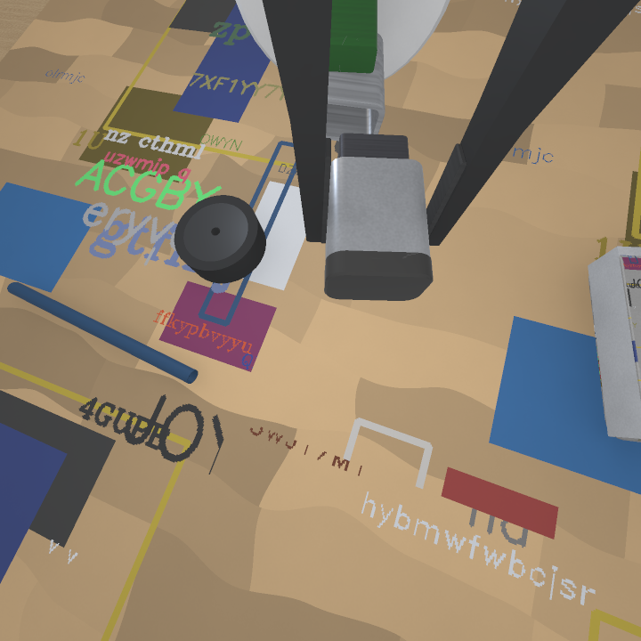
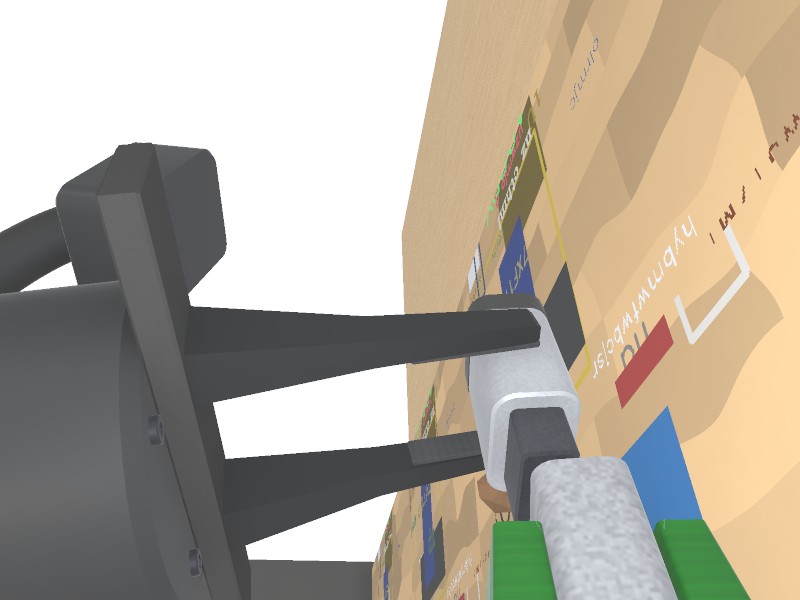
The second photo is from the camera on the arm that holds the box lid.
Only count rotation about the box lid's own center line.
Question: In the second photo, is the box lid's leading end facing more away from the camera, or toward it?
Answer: Away
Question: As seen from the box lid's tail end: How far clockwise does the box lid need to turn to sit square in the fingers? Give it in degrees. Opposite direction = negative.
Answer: 5
